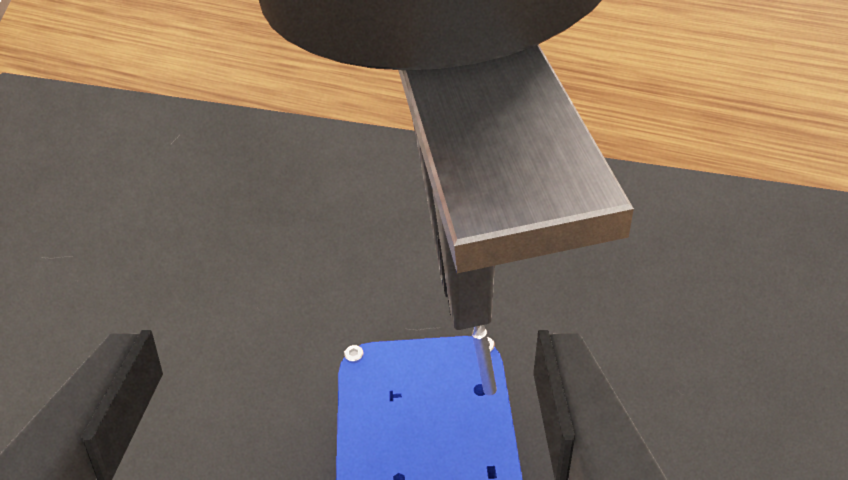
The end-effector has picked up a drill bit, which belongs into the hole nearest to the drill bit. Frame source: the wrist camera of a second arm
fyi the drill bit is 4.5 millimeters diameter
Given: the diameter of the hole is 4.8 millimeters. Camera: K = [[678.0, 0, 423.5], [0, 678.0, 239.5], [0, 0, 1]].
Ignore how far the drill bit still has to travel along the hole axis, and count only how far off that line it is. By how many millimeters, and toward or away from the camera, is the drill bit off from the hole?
6.0 mm toward the camera.

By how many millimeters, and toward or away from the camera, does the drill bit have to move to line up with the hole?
6.0 mm away from the camera.

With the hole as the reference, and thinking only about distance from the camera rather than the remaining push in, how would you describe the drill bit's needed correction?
Further from the camera

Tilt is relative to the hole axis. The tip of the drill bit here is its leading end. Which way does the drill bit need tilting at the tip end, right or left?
Left

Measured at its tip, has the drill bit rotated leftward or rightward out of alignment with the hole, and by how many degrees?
Rightward, 9.8°

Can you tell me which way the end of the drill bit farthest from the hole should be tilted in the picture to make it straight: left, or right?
Right

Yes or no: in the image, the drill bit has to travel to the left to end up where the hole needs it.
Yes

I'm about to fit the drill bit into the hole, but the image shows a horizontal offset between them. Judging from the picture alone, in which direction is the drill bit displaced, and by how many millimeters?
Right, 3.4 mm.

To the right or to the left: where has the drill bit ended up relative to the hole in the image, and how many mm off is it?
To the right, 3.4 mm

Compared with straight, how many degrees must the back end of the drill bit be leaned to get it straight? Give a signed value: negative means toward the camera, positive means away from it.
-4.5°

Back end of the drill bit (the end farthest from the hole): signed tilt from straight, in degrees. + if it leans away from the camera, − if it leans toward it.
4.5°
